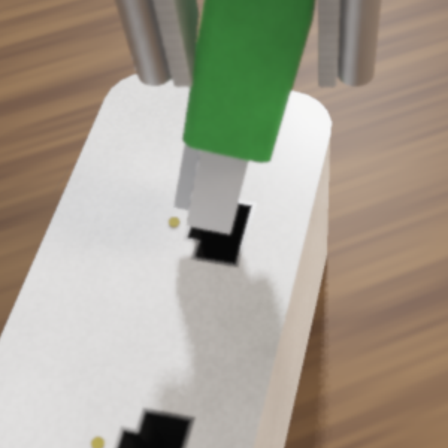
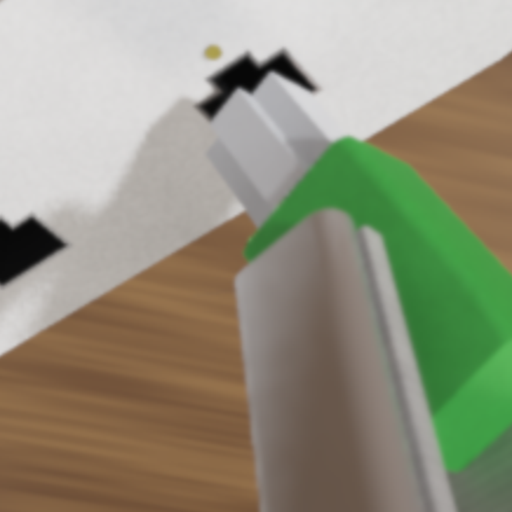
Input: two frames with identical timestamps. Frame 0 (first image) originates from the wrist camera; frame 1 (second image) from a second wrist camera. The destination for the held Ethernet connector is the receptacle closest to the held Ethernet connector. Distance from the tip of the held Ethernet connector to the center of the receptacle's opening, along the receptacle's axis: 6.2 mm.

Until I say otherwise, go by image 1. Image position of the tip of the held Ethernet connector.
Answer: (210,205)
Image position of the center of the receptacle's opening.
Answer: (224,230)
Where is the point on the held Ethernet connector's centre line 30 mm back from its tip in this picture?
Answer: (252,19)
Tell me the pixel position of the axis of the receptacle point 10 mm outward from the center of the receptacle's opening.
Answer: (216,191)
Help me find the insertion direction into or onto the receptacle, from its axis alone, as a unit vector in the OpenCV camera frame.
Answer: [0.00, 0.43, 0.90]
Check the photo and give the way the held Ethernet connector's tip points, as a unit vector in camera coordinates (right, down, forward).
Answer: [-0.29, 0.60, 0.74]
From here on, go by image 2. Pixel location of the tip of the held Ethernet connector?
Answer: (256,121)
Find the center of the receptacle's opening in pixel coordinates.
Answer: (258,97)
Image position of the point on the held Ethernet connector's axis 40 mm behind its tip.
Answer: (478,398)
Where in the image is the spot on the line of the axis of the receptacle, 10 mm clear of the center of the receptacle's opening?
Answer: (267,152)
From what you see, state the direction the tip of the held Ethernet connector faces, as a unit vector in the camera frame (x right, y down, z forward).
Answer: [-0.36, -0.57, 0.74]
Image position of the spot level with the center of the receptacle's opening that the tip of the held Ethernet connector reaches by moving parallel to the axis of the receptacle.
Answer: (251,89)
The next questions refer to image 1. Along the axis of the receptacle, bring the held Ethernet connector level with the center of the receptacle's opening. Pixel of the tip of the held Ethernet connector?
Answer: (215,228)
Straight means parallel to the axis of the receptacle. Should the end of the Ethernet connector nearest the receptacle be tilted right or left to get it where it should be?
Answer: right
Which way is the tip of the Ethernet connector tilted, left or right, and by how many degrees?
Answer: Left, 19 degrees
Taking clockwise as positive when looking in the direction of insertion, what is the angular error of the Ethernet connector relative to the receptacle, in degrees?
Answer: -11°
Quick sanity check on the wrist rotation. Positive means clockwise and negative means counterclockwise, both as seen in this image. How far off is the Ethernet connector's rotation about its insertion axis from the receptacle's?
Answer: -11°
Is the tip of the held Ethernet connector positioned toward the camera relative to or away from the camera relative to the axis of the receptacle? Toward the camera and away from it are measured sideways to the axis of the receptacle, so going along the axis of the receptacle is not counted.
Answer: away
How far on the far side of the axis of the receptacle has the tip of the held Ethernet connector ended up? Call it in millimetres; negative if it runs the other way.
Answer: 0.7
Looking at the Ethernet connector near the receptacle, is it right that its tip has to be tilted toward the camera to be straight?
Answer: No
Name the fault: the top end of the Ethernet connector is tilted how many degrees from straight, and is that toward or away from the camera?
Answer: 9 degrees away from the camera
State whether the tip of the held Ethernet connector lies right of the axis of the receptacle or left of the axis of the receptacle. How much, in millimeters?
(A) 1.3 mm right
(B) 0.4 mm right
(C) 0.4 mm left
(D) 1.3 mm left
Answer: D
